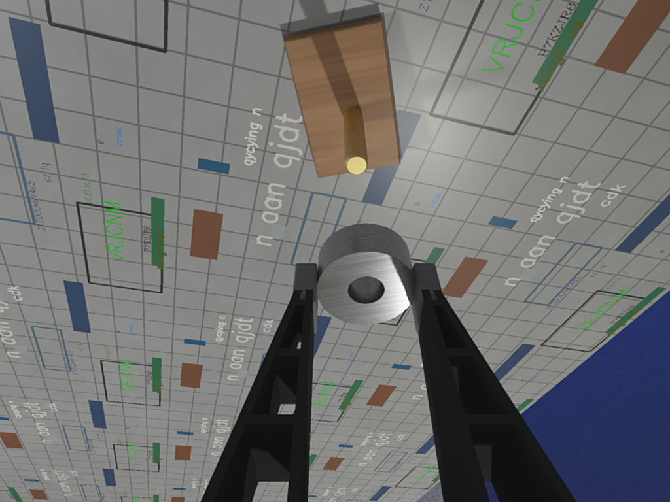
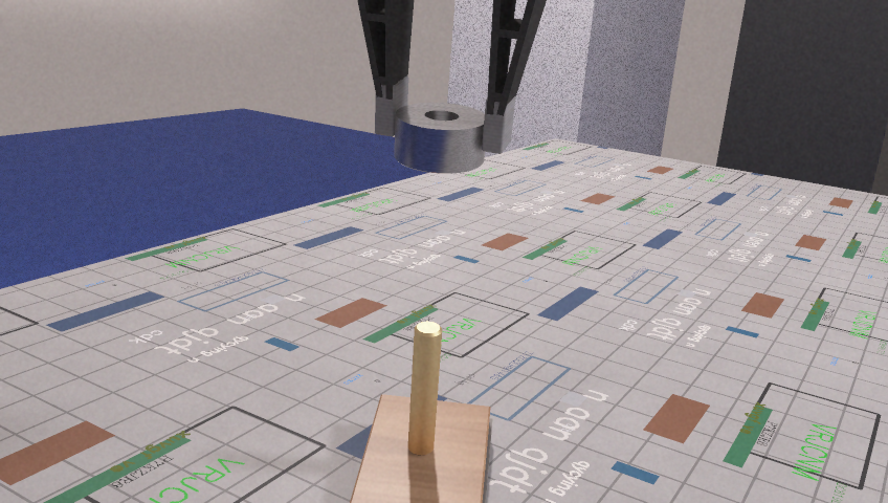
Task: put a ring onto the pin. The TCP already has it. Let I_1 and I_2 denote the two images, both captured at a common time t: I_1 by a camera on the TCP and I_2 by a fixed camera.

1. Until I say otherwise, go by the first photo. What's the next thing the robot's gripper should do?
It's lined up and straight, so guide it straight on.
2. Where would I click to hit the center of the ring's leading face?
(363, 260)
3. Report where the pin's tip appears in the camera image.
(356, 165)
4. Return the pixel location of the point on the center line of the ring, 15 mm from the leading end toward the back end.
(366, 290)
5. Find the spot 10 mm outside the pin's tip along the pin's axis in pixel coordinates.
(357, 176)
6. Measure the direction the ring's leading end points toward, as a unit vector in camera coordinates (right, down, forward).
[0.00, -0.61, 0.79]
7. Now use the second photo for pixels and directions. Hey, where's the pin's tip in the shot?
(428, 327)
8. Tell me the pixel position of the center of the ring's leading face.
(439, 157)
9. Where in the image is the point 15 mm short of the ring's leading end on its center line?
(441, 116)
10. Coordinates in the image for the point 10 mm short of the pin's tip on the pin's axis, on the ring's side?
(429, 304)
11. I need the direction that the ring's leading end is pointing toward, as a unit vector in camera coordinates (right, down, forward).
[-0.06, 0.90, 0.44]
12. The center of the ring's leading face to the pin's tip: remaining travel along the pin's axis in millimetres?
69.2 mm
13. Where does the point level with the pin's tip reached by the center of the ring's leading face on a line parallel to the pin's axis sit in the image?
(428, 327)
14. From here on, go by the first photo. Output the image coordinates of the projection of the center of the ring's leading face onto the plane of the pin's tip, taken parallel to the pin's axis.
(356, 165)
